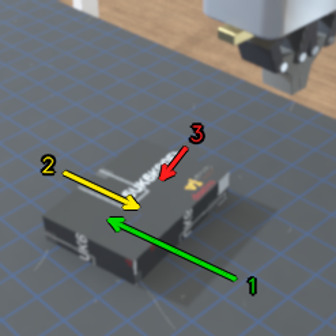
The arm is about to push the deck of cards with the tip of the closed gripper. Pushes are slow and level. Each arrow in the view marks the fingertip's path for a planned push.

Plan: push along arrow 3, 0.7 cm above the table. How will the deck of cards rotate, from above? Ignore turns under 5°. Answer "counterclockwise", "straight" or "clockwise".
straight
